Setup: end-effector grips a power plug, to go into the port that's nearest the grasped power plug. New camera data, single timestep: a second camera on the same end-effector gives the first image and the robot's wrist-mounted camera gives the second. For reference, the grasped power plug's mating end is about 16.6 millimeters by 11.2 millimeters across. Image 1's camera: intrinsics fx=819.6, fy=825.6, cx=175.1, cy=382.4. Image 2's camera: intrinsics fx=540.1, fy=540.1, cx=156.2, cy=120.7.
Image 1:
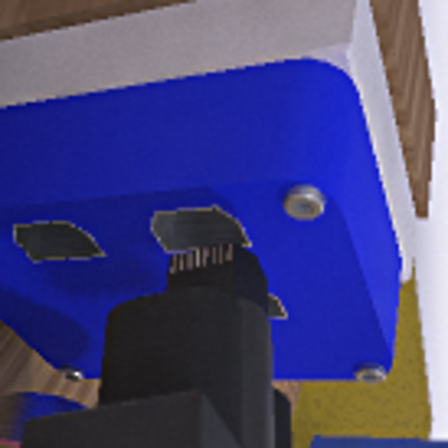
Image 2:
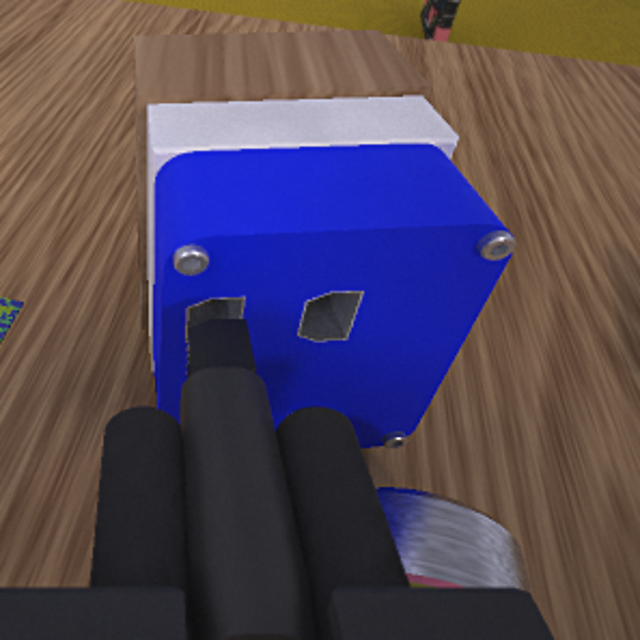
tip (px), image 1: [212, 268]
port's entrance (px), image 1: [196, 229]
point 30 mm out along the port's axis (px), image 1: [164, 375]
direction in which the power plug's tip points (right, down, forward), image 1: [0.04, -0.85, 0.53]
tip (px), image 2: [215, 349]
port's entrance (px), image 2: [213, 323]
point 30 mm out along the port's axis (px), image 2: [240, 473]
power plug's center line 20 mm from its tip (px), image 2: [227, 445]
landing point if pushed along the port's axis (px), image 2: [207, 308]
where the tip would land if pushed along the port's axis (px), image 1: [222, 222]

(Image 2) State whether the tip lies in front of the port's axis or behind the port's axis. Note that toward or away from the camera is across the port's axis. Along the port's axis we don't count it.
in front

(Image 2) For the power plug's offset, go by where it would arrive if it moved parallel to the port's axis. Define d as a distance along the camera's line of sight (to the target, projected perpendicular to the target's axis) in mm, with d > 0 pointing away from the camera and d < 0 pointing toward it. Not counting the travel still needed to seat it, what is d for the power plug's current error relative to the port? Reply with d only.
-6

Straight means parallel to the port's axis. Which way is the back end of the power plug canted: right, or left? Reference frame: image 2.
It's canted left.

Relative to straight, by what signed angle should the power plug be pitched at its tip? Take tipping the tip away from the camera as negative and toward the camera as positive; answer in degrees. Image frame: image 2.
+11°

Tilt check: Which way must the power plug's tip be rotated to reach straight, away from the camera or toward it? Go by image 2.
The tip must be rotated 11° toward the camera.

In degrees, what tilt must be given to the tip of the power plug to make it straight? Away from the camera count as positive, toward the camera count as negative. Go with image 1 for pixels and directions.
-8°

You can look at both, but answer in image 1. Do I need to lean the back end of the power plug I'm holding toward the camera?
No.

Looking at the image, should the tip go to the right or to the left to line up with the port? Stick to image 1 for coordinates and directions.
left

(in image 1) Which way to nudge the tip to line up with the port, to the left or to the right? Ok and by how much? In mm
4 mm left
